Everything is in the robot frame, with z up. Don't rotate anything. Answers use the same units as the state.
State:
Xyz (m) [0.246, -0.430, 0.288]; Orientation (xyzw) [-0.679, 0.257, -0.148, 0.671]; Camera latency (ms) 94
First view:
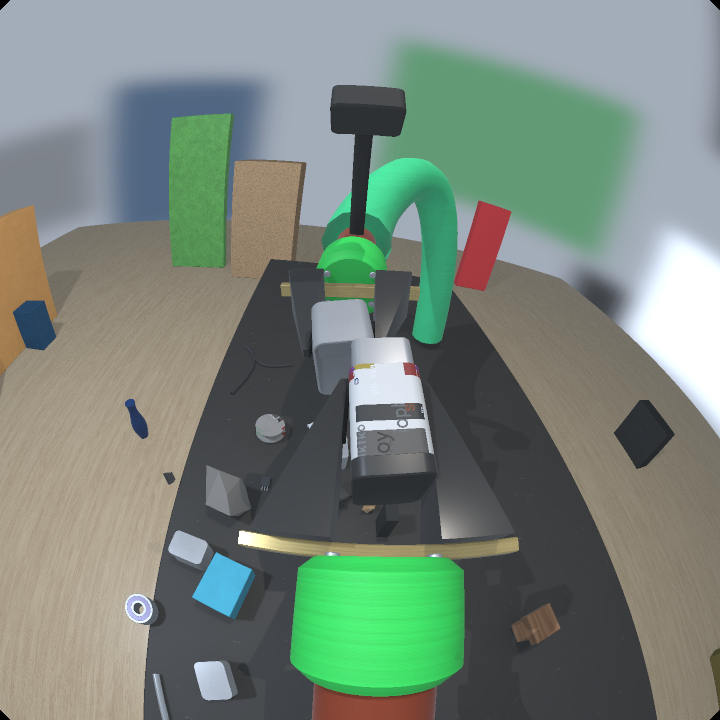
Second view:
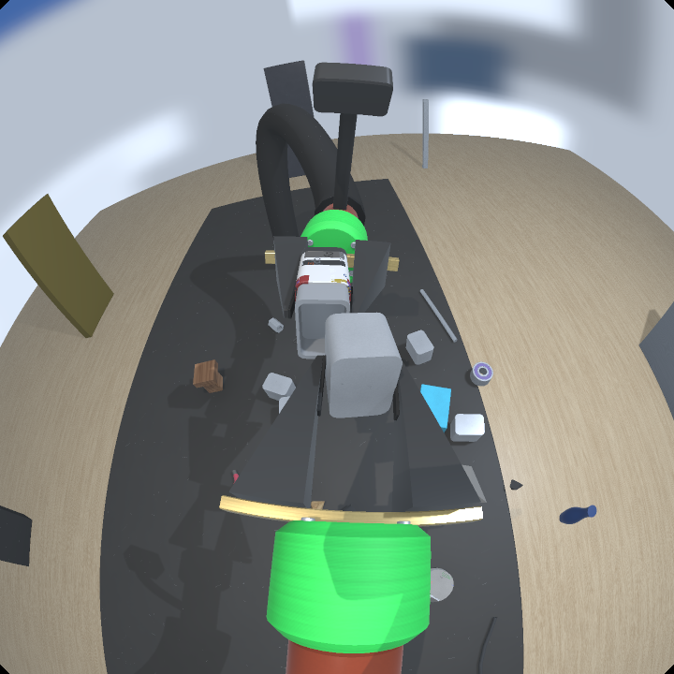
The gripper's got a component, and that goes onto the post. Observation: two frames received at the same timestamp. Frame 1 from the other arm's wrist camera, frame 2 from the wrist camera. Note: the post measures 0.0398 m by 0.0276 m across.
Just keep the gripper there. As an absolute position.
[0.246, -0.430, 0.288]
